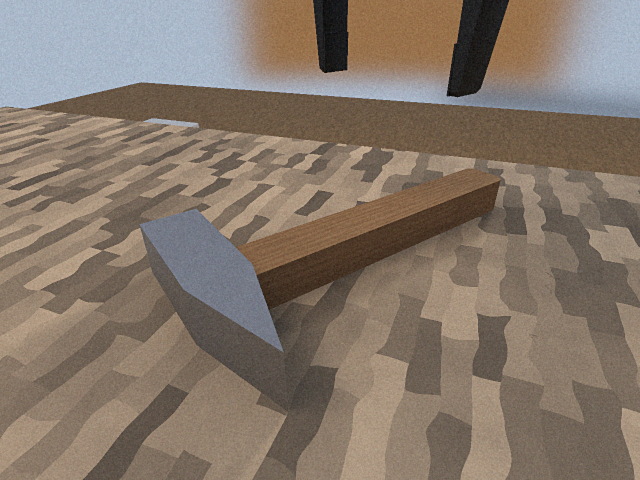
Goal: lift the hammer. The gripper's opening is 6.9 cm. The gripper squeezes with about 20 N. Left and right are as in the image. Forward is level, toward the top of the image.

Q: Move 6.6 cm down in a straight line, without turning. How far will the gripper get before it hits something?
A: All the way
